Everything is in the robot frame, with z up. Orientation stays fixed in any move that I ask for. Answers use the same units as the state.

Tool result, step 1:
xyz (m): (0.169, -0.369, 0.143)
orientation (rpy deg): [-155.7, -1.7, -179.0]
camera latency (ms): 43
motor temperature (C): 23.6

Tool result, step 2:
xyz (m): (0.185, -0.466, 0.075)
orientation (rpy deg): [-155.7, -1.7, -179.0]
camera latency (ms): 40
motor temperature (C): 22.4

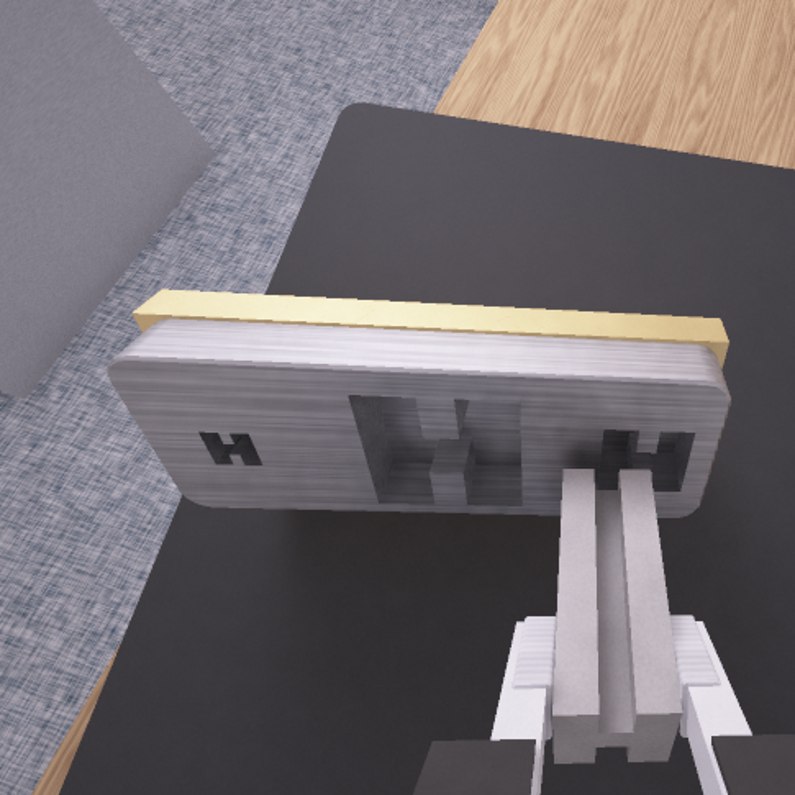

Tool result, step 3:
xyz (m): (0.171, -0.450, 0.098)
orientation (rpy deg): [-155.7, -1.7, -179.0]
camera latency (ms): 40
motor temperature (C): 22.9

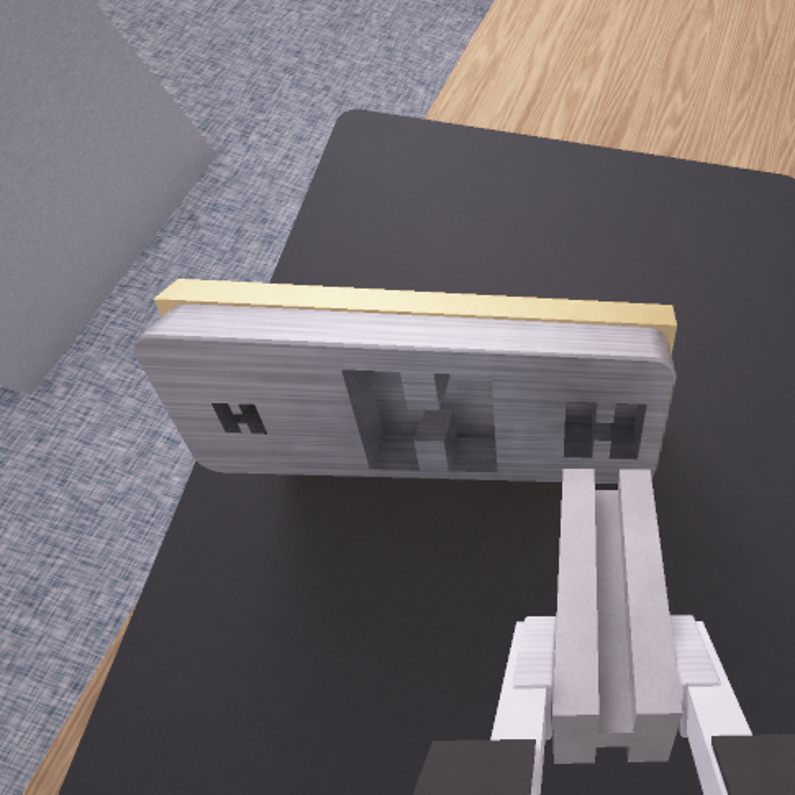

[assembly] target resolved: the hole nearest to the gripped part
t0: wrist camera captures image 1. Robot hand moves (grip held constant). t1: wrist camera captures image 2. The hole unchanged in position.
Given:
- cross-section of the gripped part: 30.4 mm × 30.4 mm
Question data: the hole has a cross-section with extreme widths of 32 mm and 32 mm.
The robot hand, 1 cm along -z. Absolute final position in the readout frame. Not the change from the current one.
(0.171, -0.450, 0.088)
